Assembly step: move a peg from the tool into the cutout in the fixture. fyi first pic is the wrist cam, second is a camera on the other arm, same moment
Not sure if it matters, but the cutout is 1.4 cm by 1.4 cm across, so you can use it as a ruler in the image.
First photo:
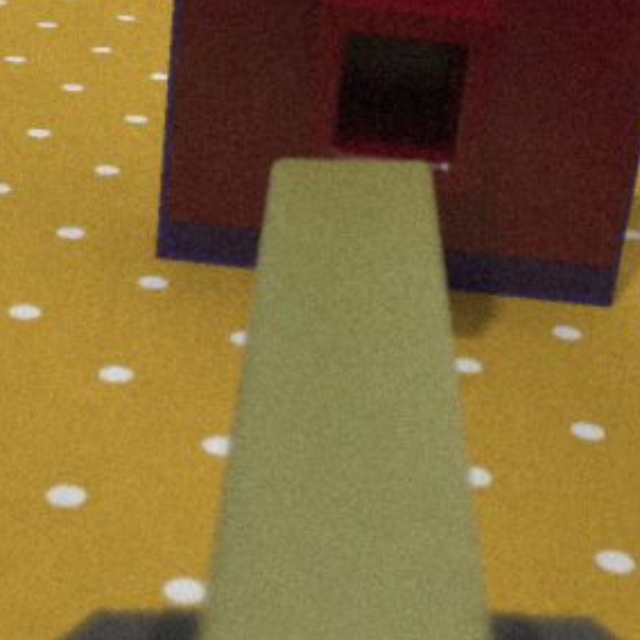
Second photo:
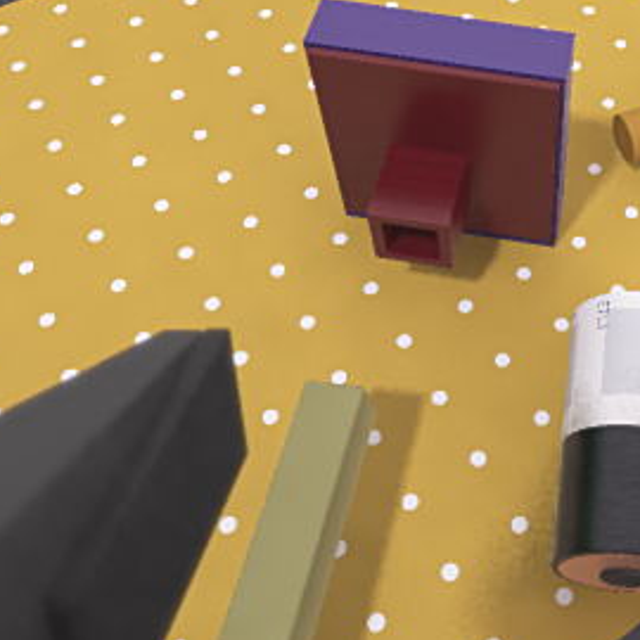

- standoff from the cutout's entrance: 41.2 mm
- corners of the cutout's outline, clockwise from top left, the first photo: (345, 32), (471, 47), (453, 167), (332, 153)
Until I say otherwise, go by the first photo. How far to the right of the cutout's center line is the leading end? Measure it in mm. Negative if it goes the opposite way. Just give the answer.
-5.4
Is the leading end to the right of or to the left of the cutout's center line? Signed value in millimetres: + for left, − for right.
+5.4
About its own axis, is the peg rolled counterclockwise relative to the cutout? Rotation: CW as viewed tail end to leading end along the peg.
yes
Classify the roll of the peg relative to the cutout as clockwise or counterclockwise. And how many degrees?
6° counterclockwise
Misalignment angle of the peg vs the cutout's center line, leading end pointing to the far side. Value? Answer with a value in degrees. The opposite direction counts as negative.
0
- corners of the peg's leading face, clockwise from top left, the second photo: (307, 379), (363, 386), (375, 410), (322, 403)
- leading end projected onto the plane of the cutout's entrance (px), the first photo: (352, 101)
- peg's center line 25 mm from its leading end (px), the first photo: (349, 355)
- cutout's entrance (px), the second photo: (410, 242)
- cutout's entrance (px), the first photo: (400, 101)
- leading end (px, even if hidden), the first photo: (350, 233)
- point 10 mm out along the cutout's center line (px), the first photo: (403, 127)
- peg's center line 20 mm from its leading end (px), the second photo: (314, 484)
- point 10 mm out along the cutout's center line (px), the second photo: (400, 277)
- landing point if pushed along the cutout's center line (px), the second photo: (390, 240)
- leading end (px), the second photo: (342, 395)
